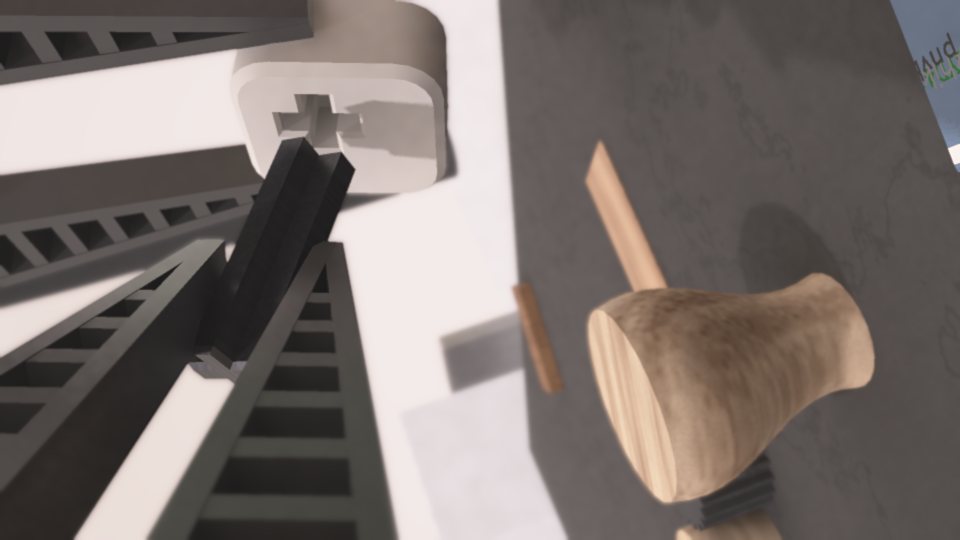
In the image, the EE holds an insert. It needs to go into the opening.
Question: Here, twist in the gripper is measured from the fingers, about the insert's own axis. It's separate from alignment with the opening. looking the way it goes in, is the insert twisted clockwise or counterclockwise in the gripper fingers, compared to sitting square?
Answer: counterclockwise
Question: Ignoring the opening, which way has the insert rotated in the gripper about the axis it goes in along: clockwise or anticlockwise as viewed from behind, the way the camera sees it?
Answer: anticlockwise
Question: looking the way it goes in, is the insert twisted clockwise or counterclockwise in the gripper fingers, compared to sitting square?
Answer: counterclockwise
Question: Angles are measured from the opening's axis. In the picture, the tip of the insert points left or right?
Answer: right
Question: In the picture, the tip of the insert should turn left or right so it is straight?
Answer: left
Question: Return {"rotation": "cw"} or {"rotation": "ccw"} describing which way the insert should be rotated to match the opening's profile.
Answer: {"rotation": "cw"}
